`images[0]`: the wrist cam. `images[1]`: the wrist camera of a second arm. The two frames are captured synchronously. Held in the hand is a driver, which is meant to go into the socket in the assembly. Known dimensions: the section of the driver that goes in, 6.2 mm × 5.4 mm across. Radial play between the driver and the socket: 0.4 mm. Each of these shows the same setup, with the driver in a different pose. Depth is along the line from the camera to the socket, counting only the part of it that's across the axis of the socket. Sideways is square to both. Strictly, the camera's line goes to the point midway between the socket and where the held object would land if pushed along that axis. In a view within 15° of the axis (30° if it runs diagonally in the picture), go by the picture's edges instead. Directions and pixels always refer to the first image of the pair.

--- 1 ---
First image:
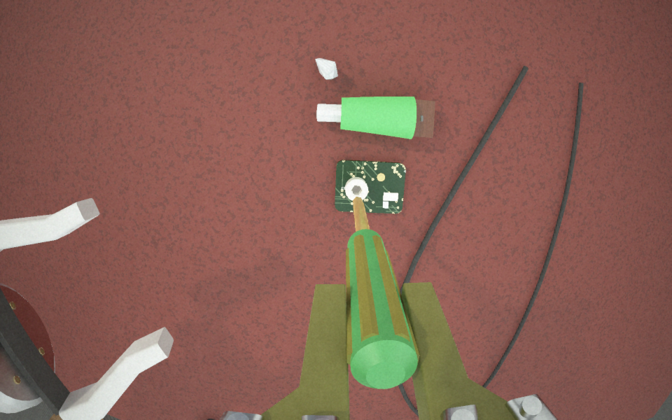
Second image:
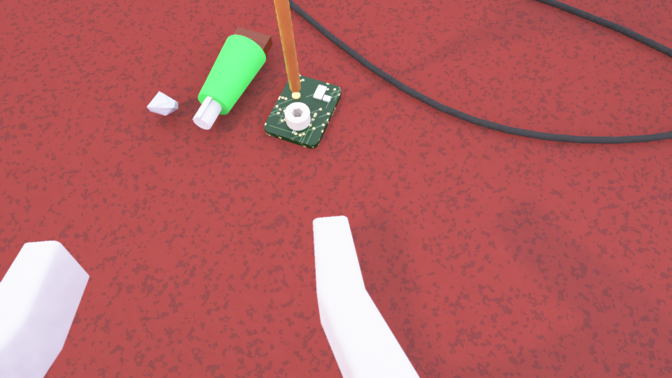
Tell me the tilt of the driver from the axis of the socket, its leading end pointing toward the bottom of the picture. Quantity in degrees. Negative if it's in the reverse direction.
0

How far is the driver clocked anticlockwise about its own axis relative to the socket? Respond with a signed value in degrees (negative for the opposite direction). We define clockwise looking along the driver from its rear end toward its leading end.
-7

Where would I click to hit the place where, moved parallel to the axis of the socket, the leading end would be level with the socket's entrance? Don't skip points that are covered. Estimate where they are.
(355, 192)

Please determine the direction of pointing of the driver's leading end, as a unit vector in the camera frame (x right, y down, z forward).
[0.02, -0.27, 0.96]

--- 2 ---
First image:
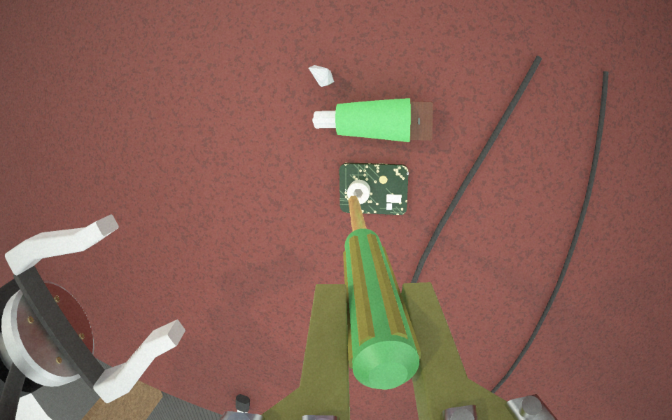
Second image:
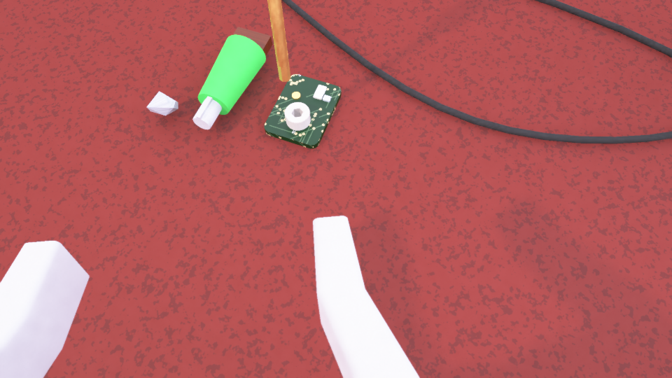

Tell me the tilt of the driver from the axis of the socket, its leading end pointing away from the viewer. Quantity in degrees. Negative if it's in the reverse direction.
8

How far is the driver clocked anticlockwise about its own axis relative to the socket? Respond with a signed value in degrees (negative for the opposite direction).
-1

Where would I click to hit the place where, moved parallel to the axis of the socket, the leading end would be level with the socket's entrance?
(358, 187)

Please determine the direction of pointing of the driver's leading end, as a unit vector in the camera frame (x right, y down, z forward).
[0.00, -0.27, 0.96]

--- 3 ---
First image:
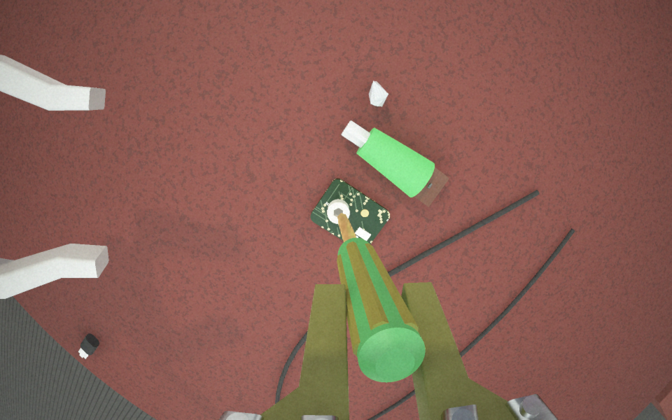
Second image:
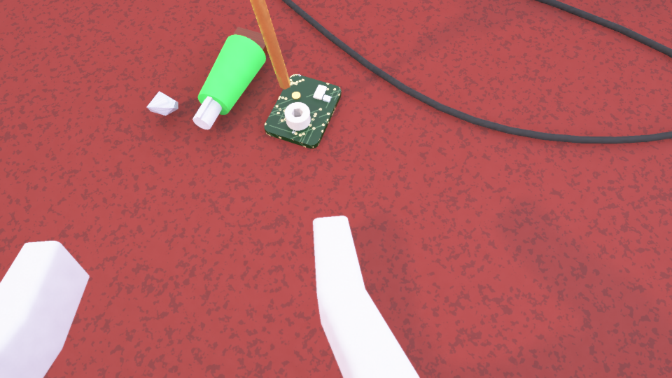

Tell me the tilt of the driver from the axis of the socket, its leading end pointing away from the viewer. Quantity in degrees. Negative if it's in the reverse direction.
6

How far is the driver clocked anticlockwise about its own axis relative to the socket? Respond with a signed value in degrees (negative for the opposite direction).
18

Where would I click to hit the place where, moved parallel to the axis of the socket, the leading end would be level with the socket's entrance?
(341, 207)

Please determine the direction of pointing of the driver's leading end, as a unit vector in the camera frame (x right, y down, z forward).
[-0.05, -0.18, 0.98]

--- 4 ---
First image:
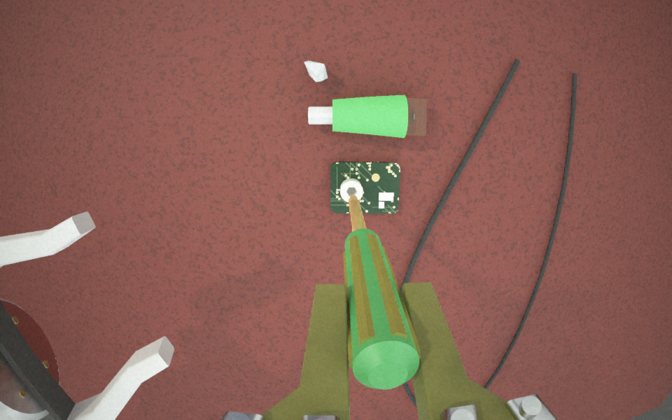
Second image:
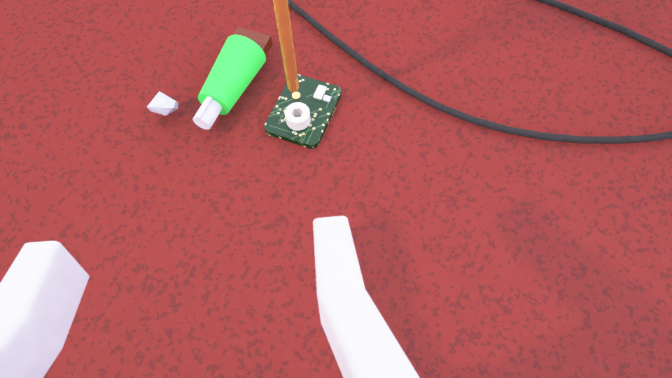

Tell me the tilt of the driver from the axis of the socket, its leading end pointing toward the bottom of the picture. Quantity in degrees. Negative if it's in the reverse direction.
0

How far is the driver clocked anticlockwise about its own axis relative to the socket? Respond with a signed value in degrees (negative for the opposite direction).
0

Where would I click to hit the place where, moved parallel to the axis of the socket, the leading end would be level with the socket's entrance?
(351, 191)

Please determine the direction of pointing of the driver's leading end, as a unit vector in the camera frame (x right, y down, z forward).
[0.00, -0.27, 0.96]

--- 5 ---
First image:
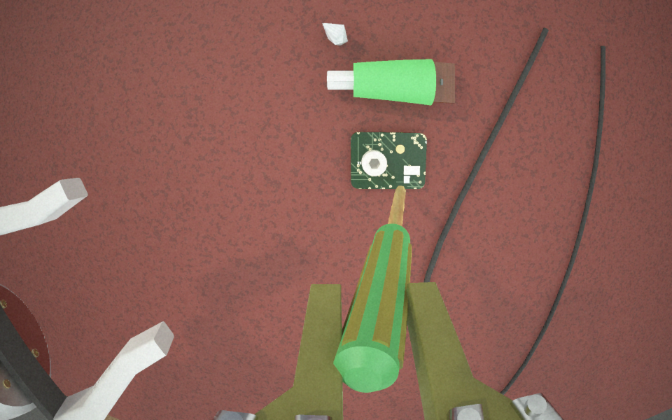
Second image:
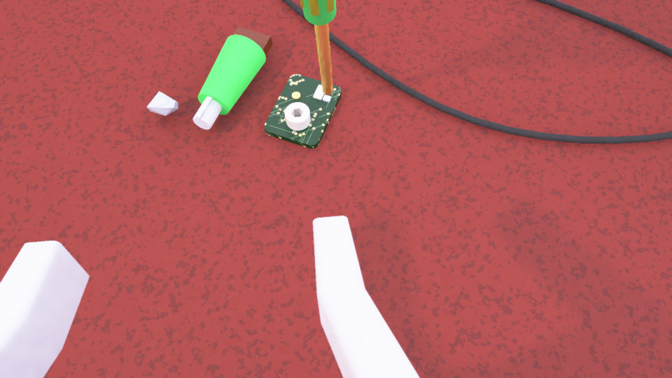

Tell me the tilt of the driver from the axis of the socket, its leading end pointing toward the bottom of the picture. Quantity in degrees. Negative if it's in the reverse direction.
-3

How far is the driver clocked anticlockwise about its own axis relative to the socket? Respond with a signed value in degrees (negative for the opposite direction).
0

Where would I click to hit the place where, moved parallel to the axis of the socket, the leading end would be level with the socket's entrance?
(398, 187)

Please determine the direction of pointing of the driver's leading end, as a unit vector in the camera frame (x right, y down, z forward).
[0.23, -0.32, 0.92]
